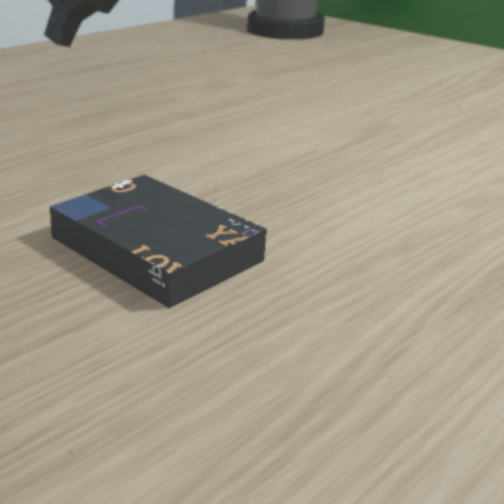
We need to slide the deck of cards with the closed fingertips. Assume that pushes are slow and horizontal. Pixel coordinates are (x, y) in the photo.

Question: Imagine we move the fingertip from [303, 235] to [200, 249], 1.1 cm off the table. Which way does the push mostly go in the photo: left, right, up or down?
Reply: left

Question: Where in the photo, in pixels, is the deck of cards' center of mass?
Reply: [155, 233]

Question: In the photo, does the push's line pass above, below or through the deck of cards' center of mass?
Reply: Below it

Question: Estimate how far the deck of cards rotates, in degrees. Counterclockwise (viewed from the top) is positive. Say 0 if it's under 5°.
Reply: -29
